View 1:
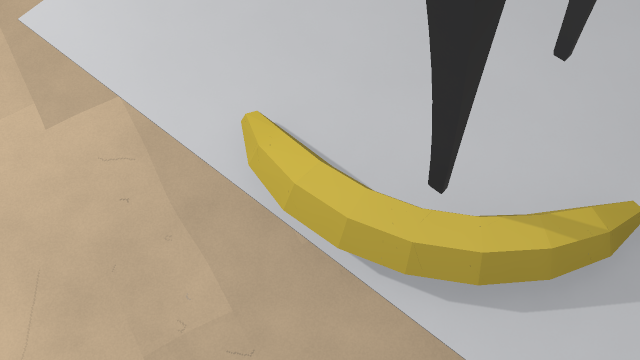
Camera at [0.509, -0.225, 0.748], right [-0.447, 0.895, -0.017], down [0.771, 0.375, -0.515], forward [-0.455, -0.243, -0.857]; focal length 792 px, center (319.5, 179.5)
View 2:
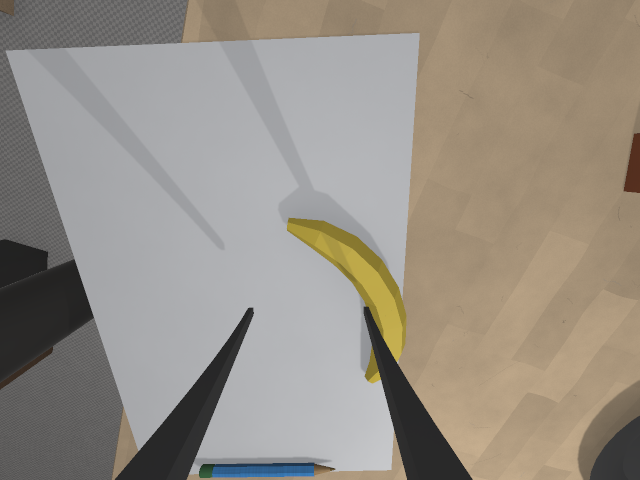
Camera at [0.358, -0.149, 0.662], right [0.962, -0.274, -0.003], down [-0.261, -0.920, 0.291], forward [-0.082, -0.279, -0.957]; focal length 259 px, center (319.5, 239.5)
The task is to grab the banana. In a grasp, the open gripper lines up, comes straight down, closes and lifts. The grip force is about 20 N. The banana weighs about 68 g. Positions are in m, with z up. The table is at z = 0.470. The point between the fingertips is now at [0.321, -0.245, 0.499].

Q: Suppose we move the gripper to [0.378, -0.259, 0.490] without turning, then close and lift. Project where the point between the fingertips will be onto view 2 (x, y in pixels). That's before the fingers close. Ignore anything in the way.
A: [387, 301]

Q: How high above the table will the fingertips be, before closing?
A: 0.020 m

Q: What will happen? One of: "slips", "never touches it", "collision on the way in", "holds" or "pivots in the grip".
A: slips

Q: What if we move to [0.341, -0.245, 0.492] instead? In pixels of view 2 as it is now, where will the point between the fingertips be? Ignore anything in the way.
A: [334, 298]

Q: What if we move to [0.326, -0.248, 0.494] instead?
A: [316, 308]

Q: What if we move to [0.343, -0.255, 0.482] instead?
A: [339, 302]

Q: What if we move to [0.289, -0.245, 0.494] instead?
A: [267, 316]

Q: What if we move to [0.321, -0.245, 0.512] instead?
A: [307, 320]
